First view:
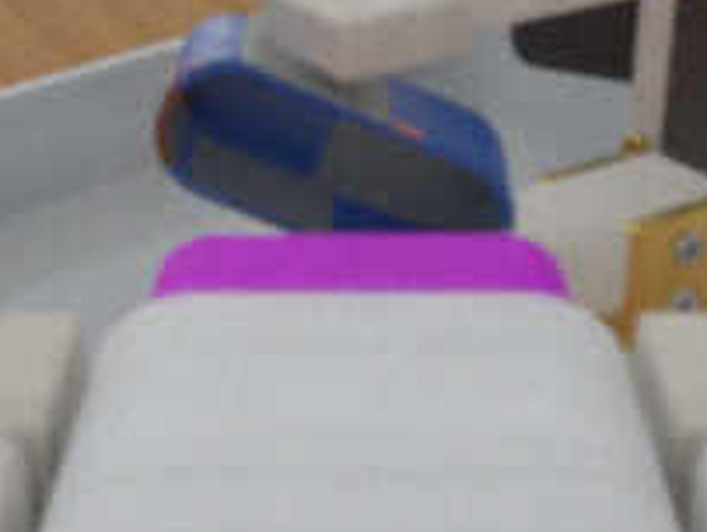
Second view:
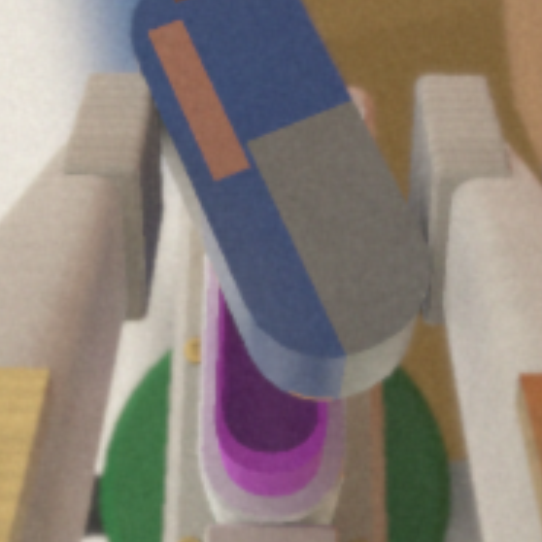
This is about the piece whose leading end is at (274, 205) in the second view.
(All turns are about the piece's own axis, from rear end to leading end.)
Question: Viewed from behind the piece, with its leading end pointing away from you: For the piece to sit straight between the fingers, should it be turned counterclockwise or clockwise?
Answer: clockwise
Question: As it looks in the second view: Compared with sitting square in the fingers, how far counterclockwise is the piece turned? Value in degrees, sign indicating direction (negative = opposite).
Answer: 24
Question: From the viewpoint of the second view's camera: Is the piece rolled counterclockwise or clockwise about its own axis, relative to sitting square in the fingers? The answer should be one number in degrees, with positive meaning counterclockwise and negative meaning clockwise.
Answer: 24
